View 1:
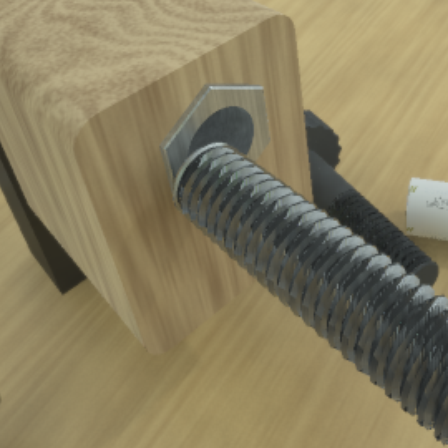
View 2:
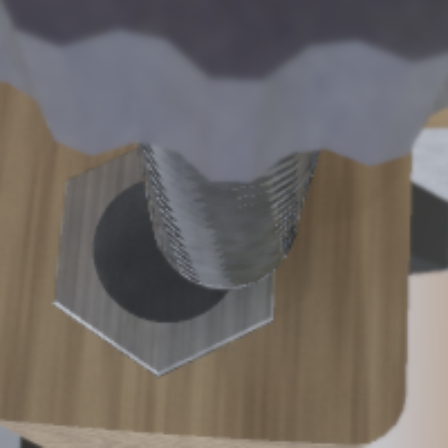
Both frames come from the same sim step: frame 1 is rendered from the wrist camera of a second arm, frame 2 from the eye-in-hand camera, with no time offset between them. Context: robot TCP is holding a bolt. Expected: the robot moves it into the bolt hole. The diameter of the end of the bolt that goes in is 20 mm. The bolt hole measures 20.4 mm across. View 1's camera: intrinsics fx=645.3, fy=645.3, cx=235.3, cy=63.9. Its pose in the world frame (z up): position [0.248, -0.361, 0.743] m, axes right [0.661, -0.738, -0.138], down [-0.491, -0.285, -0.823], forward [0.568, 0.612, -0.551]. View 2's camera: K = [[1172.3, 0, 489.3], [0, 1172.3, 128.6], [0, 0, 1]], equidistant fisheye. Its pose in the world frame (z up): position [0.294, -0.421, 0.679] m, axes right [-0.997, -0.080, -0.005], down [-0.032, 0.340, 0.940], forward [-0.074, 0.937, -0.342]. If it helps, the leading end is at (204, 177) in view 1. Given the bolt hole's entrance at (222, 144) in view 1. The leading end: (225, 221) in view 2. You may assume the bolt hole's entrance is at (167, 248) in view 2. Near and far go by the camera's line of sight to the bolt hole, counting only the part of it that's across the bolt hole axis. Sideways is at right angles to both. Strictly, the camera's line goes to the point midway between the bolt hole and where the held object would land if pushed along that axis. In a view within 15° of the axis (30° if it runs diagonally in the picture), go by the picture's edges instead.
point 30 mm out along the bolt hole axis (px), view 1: (310, 208)
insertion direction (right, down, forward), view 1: [-0.63, -0.35, 0.69]
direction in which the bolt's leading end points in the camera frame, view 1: [-0.64, -0.36, 0.69]
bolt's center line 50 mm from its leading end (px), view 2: (231, 83)
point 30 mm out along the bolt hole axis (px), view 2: (157, 185)
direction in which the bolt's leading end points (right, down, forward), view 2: [-0.22, 0.33, 0.92]
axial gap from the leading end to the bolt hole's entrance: 1.9 mm
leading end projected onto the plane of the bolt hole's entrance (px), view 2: (225, 224)
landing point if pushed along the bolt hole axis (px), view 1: (199, 173)
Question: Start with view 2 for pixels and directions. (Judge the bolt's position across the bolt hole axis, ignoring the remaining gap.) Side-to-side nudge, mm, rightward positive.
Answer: -7.7 mm
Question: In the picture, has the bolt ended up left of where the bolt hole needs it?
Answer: No
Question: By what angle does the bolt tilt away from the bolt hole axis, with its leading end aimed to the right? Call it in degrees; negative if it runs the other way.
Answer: 0
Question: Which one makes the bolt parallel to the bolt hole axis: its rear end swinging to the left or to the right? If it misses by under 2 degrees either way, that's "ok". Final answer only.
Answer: ok
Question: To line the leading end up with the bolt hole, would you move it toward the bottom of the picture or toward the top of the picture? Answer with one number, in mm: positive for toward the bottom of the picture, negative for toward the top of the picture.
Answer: 4.0
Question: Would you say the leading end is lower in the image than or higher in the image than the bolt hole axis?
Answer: higher
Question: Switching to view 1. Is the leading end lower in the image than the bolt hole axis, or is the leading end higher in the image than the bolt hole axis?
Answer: lower
